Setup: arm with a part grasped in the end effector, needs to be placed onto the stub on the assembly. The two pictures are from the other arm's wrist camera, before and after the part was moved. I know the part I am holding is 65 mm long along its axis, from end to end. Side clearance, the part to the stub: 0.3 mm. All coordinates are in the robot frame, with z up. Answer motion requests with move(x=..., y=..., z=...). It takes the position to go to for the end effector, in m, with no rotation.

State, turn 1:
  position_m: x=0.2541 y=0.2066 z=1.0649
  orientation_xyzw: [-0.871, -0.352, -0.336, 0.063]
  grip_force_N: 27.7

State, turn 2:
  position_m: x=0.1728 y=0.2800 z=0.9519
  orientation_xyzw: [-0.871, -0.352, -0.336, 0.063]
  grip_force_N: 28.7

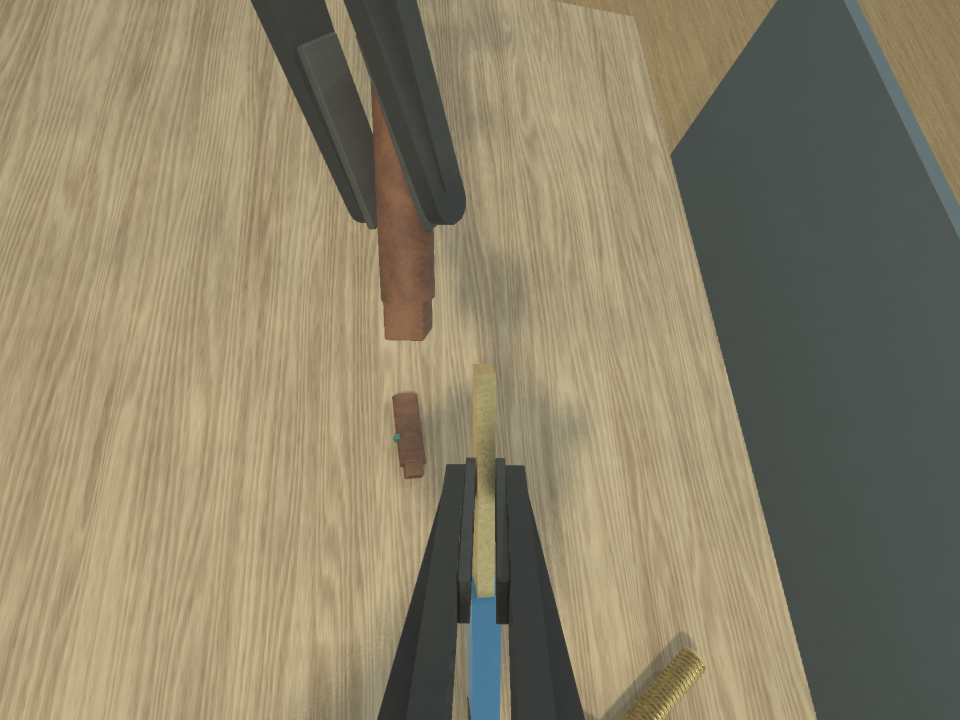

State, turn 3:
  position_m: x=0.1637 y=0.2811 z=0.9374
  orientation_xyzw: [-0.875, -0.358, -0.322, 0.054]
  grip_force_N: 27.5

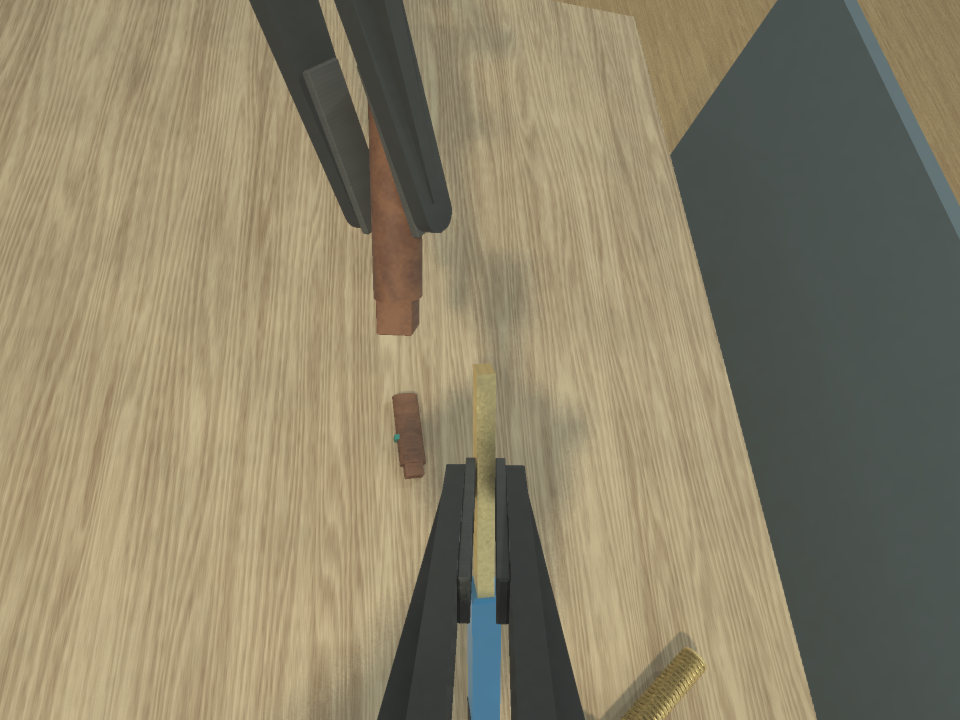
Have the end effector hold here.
move(x=0.1637, y=0.2811, z=0.9374)
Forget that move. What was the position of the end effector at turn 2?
x=0.1728 y=0.2800 z=0.9519
